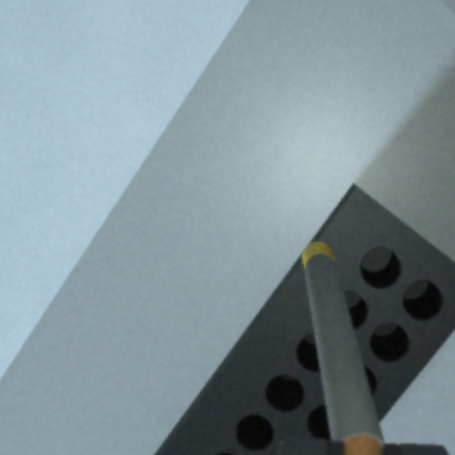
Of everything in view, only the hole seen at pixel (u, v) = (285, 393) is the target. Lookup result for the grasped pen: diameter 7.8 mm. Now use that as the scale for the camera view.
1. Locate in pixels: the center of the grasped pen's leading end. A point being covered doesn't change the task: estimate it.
(317, 255)
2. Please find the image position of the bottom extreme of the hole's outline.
(285, 411)
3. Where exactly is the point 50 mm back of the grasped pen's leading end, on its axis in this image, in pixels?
(332, 323)
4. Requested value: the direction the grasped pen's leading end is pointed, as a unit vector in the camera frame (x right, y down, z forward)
[-0.05, -0.45, 0.89]
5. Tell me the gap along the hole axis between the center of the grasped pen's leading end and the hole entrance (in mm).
10 mm
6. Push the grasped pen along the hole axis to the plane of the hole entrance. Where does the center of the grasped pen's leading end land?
(317, 251)
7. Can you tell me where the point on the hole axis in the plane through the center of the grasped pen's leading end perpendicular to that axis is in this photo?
(283, 403)
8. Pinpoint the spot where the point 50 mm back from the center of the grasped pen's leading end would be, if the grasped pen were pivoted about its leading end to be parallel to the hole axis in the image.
(314, 281)
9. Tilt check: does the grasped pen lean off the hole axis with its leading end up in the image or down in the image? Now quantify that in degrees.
Up, 10 degrees
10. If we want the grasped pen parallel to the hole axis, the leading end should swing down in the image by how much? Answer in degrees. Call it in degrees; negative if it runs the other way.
10
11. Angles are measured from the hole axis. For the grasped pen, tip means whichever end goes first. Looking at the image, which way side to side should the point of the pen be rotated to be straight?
Right
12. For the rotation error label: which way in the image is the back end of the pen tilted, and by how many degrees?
Right, 4°
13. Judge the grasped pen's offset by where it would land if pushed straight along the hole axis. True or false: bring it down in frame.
True
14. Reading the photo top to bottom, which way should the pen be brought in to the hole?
Toward the bottom
